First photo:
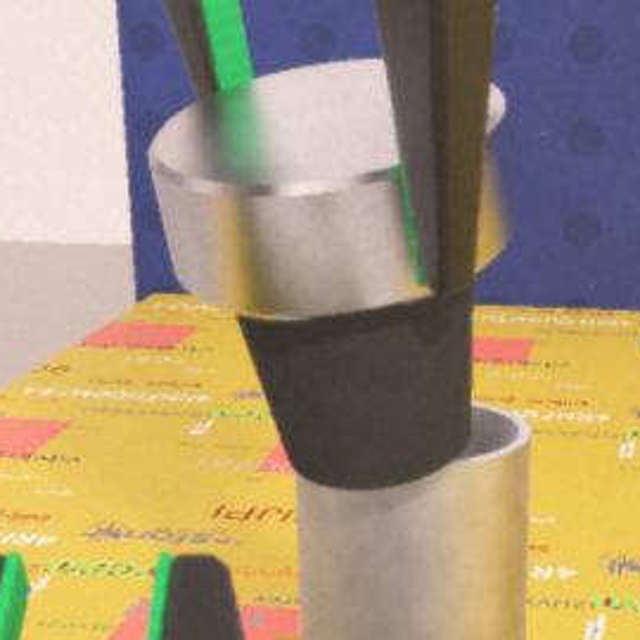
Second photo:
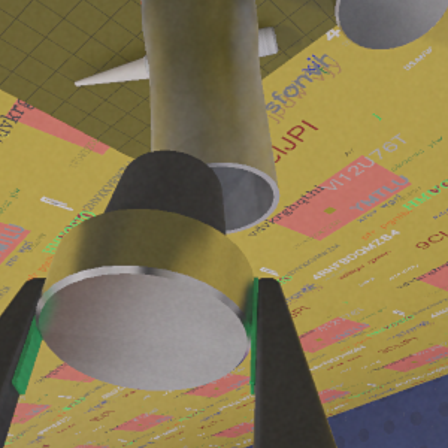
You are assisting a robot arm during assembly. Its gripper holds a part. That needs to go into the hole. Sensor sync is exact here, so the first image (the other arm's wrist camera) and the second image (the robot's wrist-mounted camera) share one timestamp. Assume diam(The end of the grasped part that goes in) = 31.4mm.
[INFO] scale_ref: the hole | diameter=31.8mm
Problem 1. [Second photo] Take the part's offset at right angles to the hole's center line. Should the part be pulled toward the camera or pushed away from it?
pushed
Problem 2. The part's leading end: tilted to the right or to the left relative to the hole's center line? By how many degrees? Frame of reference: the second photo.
Right, 8°
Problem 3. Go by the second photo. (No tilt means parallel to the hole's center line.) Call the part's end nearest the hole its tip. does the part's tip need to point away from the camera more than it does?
no
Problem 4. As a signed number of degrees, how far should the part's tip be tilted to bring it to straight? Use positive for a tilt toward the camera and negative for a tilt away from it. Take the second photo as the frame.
+13°
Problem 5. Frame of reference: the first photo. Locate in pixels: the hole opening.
(412, 429)
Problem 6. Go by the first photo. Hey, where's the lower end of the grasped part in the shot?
(379, 439)
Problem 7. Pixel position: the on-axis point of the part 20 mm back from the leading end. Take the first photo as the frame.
(357, 309)
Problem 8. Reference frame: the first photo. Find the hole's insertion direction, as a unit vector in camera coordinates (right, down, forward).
[0.00, 0.94, 0.35]
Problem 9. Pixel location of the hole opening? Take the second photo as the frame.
(217, 202)
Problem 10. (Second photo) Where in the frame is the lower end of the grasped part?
(172, 190)
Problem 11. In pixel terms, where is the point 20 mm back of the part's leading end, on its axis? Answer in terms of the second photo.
(162, 247)
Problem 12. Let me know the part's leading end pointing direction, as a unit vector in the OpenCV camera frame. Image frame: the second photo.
[0.00, -0.75, 0.66]
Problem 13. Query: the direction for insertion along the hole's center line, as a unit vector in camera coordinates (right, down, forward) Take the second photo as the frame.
[-0.13, -0.88, 0.47]
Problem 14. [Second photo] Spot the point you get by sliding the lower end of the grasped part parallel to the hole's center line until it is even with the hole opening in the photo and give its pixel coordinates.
(171, 179)
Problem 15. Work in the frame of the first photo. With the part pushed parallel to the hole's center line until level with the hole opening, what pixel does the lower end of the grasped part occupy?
(379, 463)
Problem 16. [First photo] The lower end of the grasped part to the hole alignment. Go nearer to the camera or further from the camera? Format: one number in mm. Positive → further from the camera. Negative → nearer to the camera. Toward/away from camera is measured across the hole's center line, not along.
15.8
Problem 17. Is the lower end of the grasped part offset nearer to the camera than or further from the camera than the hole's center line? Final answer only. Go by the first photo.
Nearer
